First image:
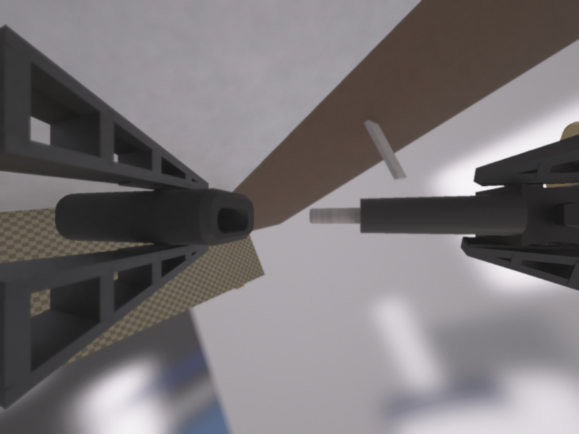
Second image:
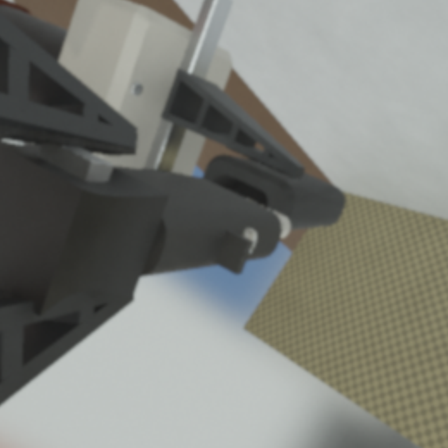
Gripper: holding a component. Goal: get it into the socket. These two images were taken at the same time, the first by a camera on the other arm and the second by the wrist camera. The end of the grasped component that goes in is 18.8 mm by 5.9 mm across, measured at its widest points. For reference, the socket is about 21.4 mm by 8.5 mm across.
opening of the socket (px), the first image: (234, 219)
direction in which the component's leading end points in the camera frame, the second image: [0.37, 0.02, 0.93]
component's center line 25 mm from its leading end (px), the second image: (210, 216)
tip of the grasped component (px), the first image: (313, 216)
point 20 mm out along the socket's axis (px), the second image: (206, 192)
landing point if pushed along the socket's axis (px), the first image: (258, 216)
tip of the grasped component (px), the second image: (261, 216)
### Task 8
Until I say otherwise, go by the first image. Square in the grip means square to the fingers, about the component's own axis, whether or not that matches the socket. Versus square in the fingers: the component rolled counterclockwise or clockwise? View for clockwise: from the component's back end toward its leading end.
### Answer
clockwise
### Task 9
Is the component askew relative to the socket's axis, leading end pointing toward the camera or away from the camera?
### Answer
away
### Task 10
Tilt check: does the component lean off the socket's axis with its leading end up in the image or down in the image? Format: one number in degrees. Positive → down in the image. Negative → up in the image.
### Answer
0
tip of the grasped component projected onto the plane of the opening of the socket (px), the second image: (294, 215)
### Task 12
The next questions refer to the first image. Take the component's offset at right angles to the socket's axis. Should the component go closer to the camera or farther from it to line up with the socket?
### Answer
Closer
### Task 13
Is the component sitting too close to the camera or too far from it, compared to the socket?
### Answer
Too far
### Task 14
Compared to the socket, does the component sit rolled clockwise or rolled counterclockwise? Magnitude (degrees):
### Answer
1° counterclockwise
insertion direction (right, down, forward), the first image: [-0.97, 0.00, 0.26]
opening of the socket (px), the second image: (239, 194)
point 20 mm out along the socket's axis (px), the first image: (290, 220)
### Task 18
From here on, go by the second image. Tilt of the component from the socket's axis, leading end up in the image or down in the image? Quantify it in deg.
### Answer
1° down
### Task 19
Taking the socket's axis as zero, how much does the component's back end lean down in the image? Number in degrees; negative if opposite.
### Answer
-1
